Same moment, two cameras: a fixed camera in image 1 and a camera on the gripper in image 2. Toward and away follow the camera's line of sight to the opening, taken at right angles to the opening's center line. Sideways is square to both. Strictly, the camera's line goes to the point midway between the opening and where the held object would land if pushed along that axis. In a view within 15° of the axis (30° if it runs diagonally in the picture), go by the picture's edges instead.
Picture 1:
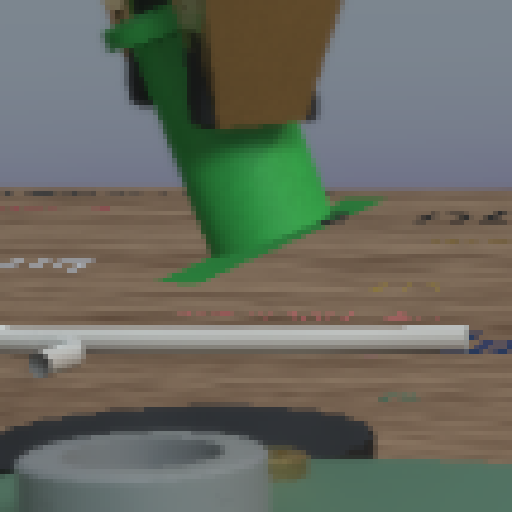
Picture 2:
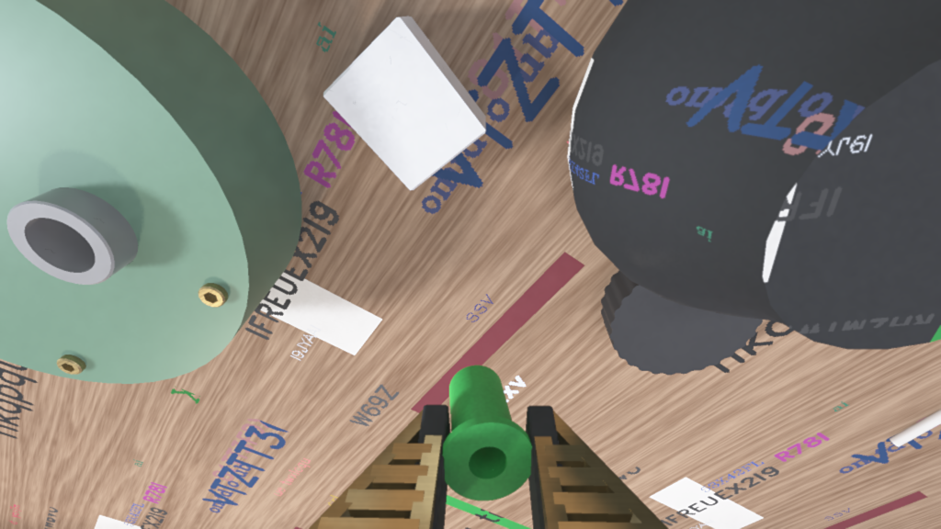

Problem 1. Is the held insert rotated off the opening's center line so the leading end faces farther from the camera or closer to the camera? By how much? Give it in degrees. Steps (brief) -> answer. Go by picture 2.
If it were straight, the held insert would be seen about 50° from end-on
It's seen about 33° from end-on
Its tail end leans 50 - 33 = 17° closer to the camera, so its leading end points farther from the camera
Final answer: 17 deg farther
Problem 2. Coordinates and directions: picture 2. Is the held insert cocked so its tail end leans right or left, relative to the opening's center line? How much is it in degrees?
5 deg left
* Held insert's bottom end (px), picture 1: (271, 233)
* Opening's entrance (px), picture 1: (141, 453)
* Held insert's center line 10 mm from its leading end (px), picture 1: (236, 139)
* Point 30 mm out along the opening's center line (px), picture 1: (123, 81)
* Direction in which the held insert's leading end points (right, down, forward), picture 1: [0.34, 0.92, 0.20]
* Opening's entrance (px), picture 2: (60, 246)
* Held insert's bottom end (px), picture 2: (475, 388)
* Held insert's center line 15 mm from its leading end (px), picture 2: (482, 429)
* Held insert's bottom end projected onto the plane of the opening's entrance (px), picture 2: (476, 375)
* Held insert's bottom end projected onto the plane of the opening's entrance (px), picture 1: (273, 275)
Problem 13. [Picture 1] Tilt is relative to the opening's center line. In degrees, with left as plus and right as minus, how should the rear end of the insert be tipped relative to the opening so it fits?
-18°
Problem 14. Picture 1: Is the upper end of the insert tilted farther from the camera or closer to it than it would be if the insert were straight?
farther
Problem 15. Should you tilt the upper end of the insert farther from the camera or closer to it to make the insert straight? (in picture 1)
closer
